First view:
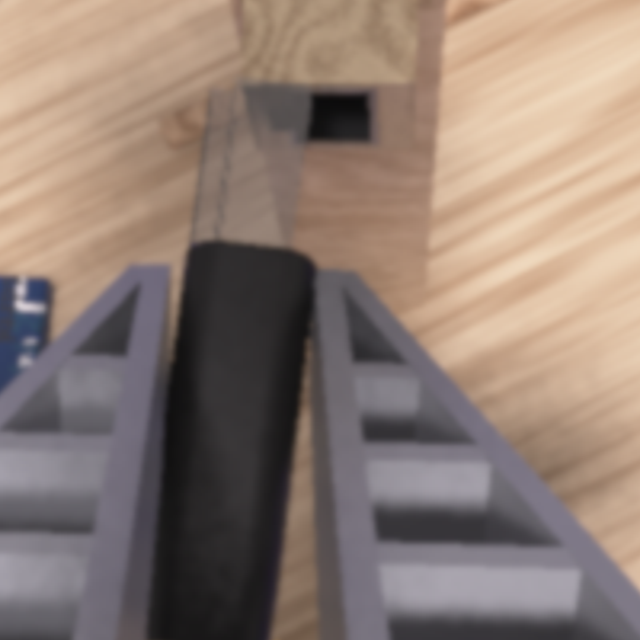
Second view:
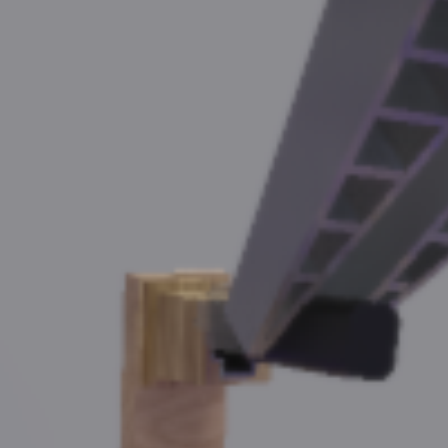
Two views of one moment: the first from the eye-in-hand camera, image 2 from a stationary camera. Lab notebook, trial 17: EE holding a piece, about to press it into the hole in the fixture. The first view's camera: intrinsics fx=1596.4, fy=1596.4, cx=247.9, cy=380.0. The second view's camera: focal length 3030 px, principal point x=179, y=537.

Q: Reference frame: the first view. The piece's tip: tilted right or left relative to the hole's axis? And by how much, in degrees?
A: 6 degrees right
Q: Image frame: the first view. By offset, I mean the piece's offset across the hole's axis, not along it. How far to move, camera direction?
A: 4.6 mm away from the camera.
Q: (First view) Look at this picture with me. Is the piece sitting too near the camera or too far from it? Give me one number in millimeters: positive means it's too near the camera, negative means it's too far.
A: +4.6 mm
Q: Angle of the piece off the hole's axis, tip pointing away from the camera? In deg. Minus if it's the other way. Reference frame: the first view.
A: 0
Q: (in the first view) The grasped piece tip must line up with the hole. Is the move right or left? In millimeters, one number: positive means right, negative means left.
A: 5.4
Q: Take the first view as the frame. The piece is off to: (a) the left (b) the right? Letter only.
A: a
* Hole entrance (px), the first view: x=331, y=118
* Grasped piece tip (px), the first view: x=272, y=104
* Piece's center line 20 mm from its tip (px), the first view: x=244, y=320
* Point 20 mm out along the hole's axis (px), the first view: x=328, y=328
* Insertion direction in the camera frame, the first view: [0.03, -0.97, 0.22]
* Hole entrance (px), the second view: x=239, y=341
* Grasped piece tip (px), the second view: x=220, y=316
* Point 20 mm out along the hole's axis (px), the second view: x=307, y=352
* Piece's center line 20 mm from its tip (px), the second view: x=280, y=326
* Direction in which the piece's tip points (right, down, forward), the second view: [-0.52, -0.15, 0.84]
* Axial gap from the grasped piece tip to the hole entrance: 0.7 mm
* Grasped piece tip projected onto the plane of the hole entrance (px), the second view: x=218, y=316
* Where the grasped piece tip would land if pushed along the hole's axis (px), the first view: x=272, y=97
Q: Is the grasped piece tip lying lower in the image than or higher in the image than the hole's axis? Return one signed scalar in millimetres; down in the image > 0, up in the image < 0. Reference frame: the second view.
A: -4.1
